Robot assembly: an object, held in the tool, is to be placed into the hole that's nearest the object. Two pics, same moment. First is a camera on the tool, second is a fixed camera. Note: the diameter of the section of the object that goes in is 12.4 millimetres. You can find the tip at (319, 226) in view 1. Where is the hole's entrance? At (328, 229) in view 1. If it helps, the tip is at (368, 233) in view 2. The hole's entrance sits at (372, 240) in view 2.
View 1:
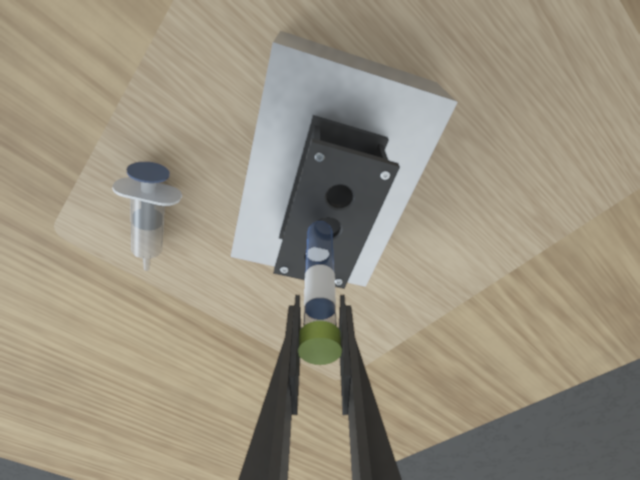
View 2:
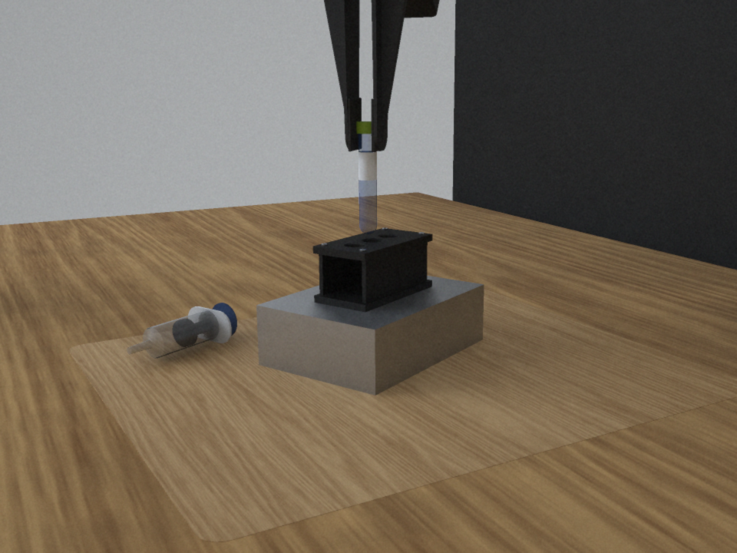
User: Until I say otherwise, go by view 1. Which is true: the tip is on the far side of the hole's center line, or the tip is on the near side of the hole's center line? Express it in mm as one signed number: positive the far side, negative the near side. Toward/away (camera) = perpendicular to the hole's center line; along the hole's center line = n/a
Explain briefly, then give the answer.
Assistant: View 1: tip at (319, 226), hole at (328, 229)
View 2: tip at (368, 233), hole at (372, 240)
Let g be the gap along the axis, d the offset away from view 1's camera, and s the offset to the right in view 1
s ≈ -4.2 mm
In view 1 it looks -1.5 mm out along the axis: 0.57 g + 0.82 d + 0.02 s = -1.5
In view 2 it looks 4.5 mm out along the axis: 0.98 g - 0.18 d - 0.06 s = 4.5
Solving: g = 3.6 mm, d = -4.2 mm
Answer: -4.2
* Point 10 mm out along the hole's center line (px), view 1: (328, 240)
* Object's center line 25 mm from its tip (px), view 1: (319, 257)
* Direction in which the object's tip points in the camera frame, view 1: [0.00, -0.59, 0.81]
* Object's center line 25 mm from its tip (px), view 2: (368, 198)
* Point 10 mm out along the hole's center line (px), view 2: (372, 226)
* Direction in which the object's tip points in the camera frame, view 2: [0.01, 0.97, 0.23]
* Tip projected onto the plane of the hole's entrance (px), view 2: (368, 238)
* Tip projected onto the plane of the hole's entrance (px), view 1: (319, 222)
